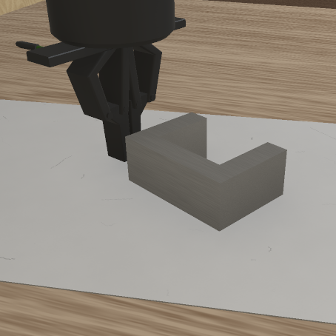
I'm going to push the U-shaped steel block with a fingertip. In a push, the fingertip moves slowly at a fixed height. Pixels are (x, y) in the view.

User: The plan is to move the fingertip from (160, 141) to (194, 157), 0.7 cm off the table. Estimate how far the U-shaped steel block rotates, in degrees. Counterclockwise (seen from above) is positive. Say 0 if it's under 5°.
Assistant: -7
